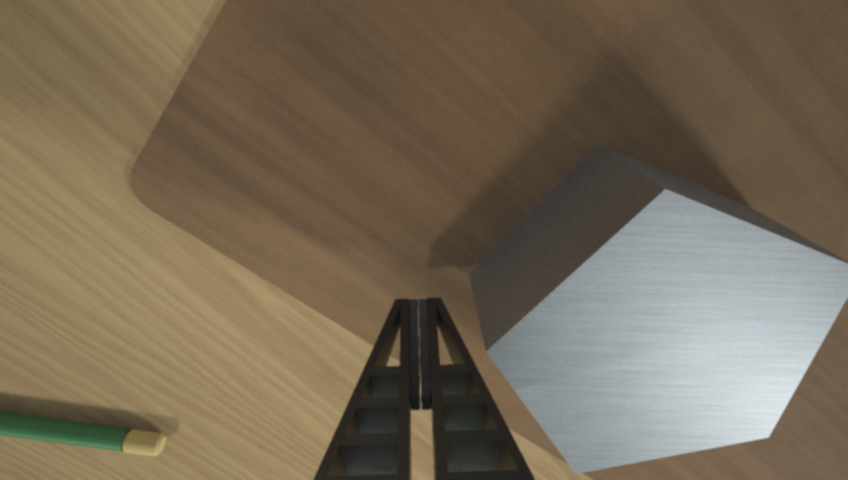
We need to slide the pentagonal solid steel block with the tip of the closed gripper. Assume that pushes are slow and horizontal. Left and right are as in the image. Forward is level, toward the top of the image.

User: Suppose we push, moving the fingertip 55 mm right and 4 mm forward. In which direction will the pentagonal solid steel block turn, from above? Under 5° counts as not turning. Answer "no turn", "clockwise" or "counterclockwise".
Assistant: clockwise

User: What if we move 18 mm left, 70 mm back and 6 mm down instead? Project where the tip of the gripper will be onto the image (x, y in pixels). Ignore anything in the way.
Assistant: [371, 455]

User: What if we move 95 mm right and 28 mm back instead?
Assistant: [711, 374]

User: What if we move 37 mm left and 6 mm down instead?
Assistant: [294, 297]
